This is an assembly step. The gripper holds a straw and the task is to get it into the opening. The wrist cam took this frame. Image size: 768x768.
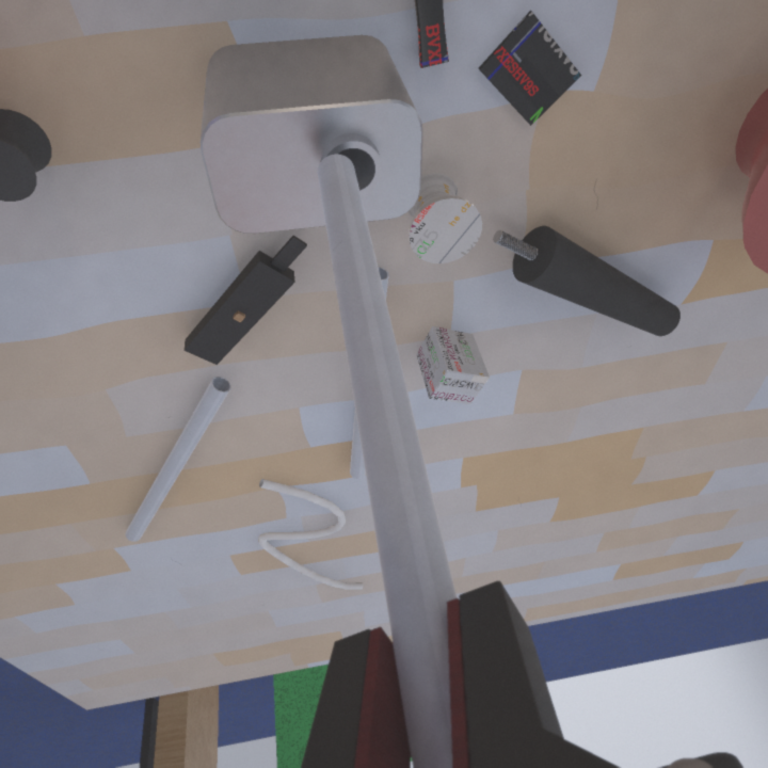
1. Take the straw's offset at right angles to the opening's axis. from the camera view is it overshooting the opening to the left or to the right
to the left
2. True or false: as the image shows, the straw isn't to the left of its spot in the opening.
False
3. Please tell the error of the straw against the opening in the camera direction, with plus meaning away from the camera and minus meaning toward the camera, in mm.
-3.6 mm
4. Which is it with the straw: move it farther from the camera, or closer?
Move it farther from the camera, 3.6 mm.
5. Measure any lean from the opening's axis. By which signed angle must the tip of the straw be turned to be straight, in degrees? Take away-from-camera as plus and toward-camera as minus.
+2°
